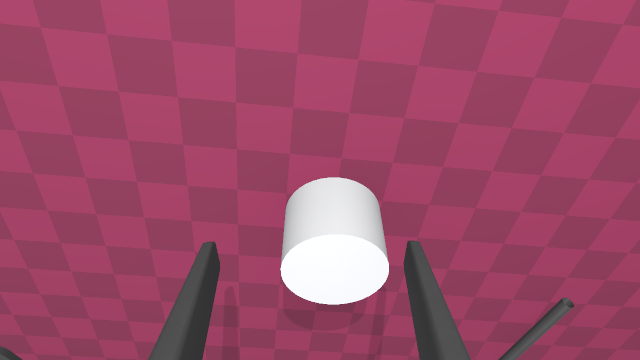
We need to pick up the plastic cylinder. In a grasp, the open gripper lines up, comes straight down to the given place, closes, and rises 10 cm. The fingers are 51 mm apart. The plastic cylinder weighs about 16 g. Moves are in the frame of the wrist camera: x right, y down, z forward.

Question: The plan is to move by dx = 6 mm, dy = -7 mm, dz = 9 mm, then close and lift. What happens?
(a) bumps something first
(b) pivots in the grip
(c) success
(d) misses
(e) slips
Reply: c

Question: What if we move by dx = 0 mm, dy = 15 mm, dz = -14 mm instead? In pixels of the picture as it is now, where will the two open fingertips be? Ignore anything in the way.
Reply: [203, 325] and [417, 324]

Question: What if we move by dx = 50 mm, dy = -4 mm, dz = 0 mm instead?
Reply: [403, 238] and [590, 237]
